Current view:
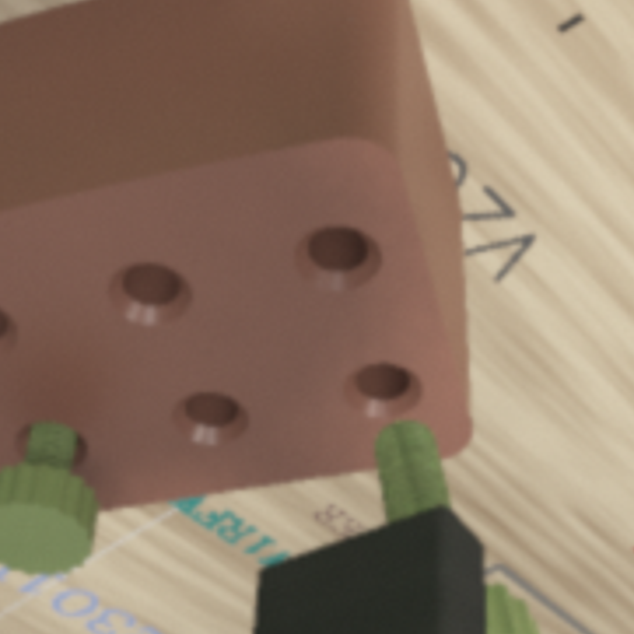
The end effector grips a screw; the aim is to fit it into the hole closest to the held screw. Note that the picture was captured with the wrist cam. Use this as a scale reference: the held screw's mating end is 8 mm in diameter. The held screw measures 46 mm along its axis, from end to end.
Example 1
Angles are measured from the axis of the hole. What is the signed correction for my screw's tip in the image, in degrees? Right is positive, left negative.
6°
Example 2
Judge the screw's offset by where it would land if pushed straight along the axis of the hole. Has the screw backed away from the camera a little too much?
Yes
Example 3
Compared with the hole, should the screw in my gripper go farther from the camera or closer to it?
It should go closer to the camera.
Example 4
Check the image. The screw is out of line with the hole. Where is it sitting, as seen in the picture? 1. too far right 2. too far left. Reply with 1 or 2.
1
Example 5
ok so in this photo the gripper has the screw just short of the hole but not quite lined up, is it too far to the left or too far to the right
too far to the right
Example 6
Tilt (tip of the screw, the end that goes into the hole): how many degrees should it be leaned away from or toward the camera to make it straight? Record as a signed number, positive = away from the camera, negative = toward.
-16°
